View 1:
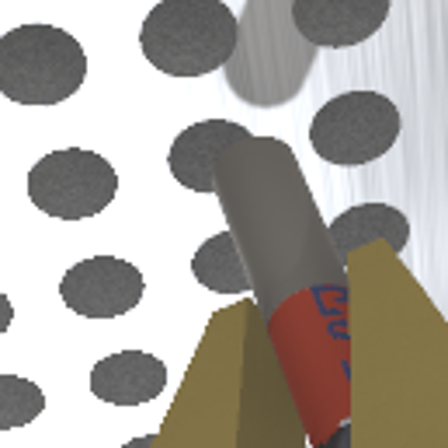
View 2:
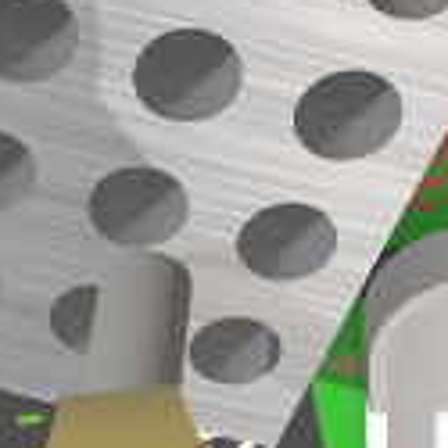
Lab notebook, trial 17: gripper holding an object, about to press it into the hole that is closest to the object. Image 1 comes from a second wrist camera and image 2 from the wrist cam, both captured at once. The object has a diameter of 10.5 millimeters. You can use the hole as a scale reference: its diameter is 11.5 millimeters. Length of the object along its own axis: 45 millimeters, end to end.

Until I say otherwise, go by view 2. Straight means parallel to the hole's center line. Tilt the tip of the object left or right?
Left
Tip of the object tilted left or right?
Right
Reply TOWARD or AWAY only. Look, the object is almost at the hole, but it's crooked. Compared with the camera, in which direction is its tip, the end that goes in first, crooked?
TOWARD
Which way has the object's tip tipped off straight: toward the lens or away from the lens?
Toward the lens, by 6°.
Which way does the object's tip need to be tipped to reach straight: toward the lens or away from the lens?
Away from the lens, by 6°.
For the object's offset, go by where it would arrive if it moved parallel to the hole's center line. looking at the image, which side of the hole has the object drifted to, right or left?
right
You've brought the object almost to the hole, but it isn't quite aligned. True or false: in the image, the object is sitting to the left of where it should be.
False
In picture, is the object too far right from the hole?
Yes
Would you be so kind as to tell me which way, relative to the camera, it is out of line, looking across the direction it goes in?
Away from the camera
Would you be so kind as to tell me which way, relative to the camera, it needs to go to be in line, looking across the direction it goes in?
Toward the camera
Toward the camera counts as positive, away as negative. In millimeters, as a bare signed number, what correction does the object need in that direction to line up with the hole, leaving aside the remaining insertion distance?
5.0
